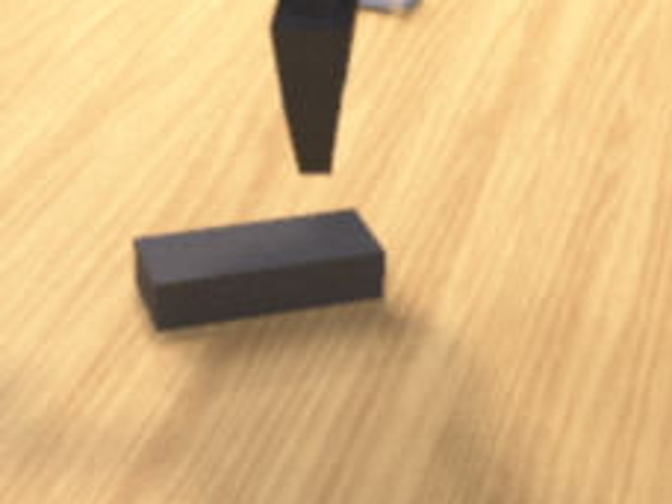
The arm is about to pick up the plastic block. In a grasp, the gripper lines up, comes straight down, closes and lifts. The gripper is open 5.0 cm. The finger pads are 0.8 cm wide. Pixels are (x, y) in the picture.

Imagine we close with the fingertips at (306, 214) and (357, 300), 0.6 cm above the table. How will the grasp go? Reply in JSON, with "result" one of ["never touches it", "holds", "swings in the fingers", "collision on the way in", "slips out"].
{"result": "holds"}
